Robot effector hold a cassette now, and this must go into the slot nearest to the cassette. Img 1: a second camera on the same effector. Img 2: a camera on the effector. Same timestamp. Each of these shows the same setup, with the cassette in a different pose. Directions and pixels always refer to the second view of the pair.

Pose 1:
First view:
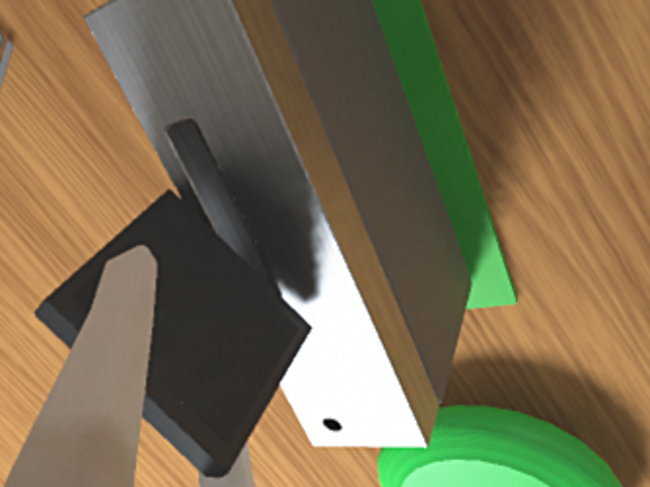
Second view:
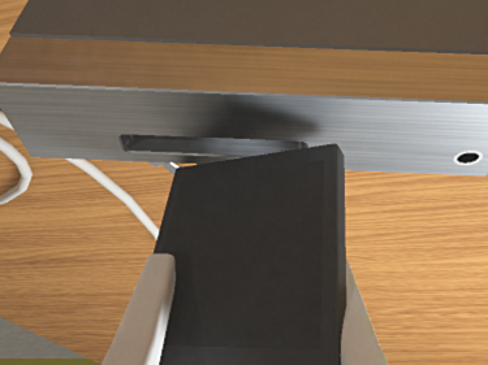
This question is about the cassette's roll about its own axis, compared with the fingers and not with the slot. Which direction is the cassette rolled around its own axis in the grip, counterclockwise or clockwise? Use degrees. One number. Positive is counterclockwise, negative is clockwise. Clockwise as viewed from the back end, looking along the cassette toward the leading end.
27
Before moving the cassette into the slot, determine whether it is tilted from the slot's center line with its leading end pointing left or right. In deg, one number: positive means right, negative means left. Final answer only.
5
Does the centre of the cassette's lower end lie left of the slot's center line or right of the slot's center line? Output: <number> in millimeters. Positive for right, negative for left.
12.6

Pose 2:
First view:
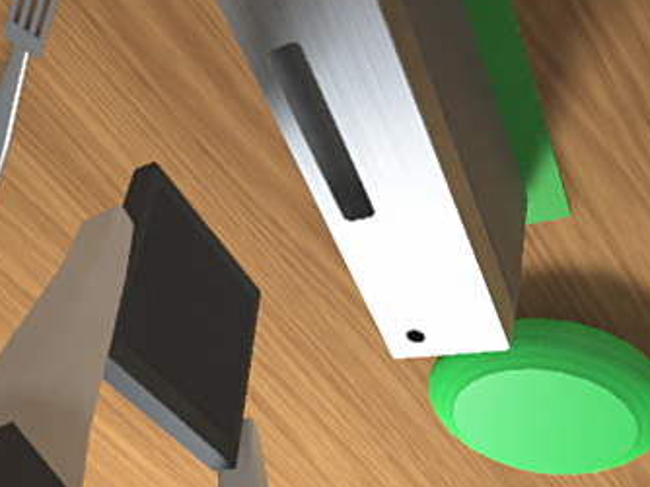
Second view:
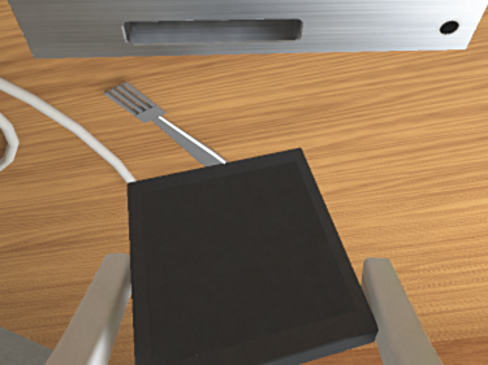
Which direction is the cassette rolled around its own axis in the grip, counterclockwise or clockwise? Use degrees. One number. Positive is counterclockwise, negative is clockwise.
1
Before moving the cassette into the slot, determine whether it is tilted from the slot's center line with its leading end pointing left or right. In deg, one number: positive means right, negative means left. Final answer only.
-11
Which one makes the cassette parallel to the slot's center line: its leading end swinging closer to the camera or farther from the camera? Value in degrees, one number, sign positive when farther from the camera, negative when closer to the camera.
-8
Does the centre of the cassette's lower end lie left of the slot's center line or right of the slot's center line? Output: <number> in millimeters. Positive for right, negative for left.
1.8

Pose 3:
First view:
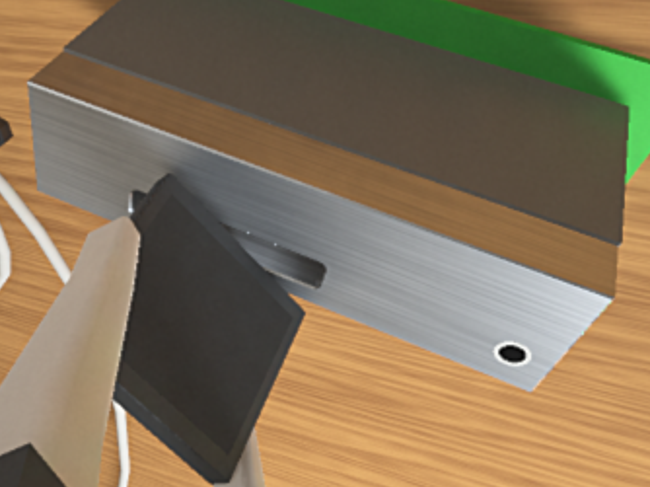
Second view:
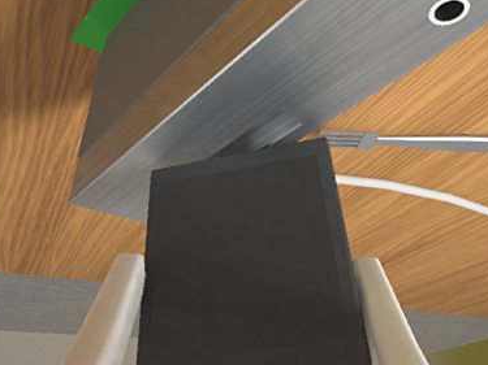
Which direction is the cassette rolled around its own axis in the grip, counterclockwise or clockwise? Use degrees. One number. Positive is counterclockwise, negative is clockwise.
16
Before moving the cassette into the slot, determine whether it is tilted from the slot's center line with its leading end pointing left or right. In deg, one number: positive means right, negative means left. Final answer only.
-2
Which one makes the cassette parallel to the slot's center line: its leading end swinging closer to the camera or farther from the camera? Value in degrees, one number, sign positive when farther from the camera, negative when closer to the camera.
1
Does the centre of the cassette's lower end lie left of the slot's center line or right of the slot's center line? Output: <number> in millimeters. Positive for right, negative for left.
2.5

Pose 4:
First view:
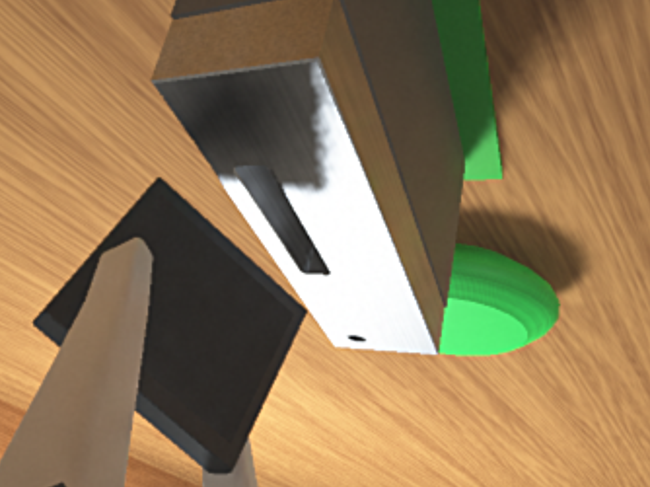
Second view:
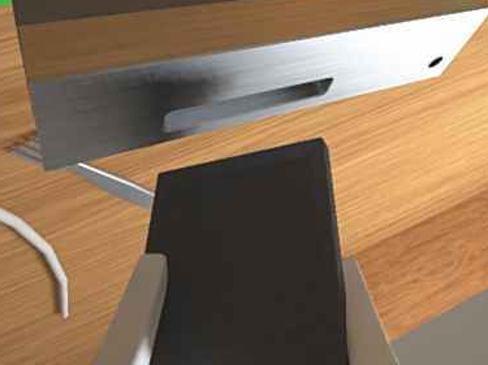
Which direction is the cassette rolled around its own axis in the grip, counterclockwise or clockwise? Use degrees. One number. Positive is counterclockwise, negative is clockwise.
24
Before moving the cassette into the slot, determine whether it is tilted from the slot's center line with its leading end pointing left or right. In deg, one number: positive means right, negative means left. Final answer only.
22
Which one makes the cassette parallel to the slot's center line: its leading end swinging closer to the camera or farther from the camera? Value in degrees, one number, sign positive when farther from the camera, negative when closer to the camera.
-11
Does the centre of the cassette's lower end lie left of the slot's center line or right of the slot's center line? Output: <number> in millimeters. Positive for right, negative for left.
-11.4

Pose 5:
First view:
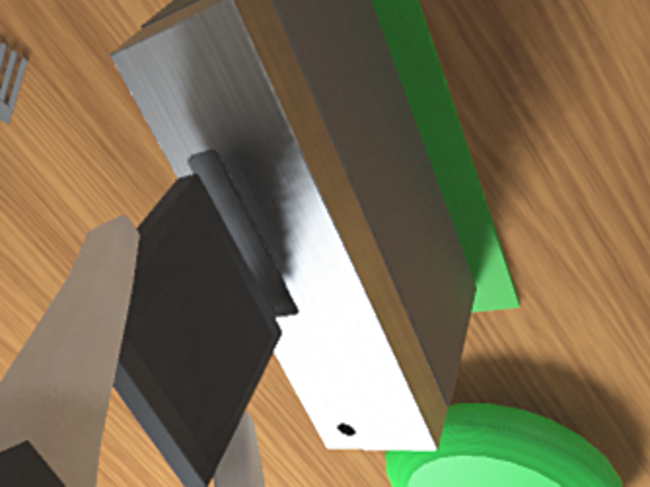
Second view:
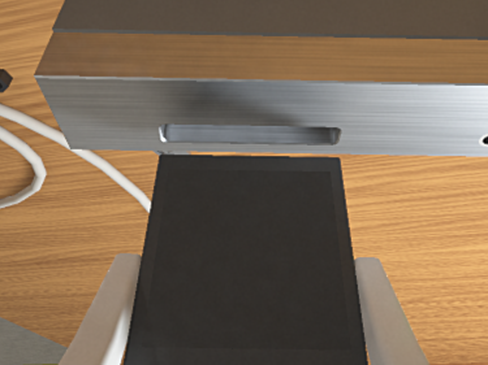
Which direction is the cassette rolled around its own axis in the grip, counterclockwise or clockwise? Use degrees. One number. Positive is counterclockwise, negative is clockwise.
0
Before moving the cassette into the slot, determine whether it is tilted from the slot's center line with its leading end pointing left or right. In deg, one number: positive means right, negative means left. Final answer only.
0
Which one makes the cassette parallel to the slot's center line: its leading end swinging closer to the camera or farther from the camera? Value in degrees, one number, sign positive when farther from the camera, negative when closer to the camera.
0
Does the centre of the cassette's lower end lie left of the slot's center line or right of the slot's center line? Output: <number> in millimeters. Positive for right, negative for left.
0.0
